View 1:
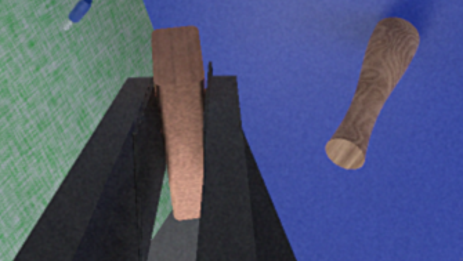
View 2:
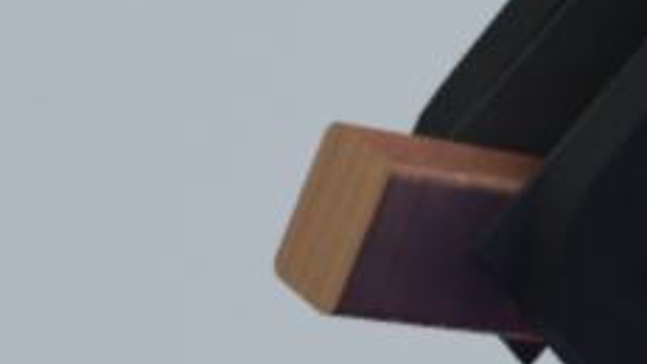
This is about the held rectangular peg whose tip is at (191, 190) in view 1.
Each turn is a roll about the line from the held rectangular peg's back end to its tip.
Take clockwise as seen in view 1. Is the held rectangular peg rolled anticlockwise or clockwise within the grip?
anticlockwise
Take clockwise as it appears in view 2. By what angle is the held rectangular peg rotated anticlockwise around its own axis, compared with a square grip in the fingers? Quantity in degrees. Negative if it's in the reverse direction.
-7
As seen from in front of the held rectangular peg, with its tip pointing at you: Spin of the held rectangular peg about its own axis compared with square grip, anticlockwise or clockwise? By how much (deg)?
clockwise, 7 degrees
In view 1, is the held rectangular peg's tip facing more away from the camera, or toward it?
away
